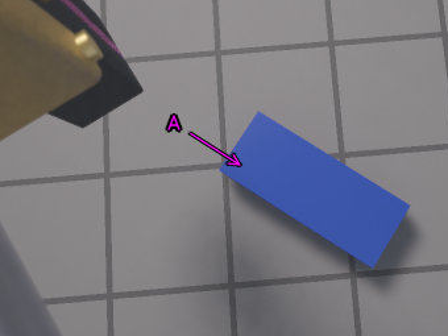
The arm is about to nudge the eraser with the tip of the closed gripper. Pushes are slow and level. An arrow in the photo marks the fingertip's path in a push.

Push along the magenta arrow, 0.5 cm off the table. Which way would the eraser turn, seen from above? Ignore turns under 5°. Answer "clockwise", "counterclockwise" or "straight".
straight
